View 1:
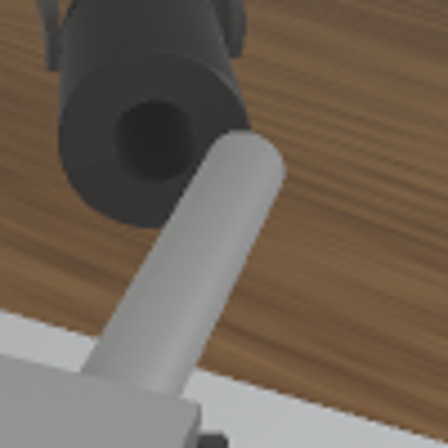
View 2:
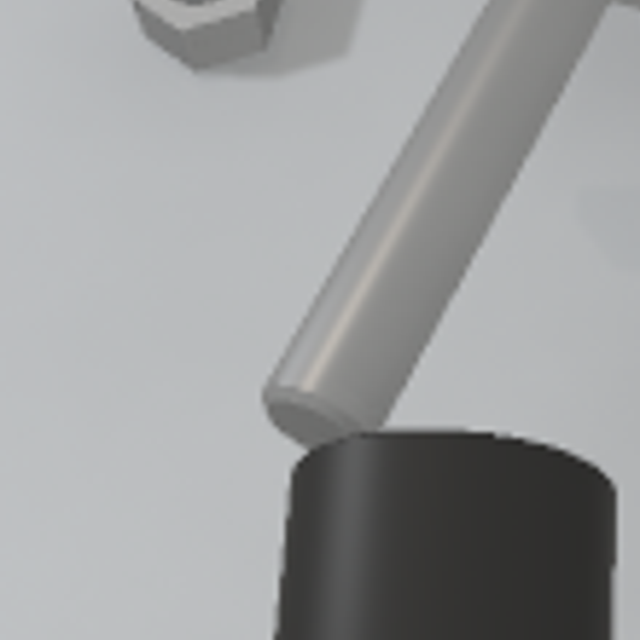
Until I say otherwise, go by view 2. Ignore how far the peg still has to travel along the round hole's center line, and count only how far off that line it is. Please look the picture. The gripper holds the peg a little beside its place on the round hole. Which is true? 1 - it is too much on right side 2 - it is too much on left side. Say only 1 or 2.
2

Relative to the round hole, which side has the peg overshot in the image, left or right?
Left

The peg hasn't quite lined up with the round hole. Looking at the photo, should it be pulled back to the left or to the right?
It should be pulled back to the right.

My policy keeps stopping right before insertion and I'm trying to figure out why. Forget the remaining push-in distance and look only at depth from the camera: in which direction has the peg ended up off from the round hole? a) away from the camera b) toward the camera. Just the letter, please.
a

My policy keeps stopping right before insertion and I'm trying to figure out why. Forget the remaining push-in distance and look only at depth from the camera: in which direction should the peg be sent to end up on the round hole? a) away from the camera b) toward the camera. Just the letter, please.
b

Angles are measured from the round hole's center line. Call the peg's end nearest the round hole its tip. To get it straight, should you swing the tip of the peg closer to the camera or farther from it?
farther

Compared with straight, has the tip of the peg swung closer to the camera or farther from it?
closer

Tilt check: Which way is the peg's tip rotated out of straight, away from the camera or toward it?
The tip is rotated 5° toward the camera.

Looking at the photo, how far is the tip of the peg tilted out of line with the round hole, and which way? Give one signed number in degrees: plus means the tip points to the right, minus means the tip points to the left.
-22°
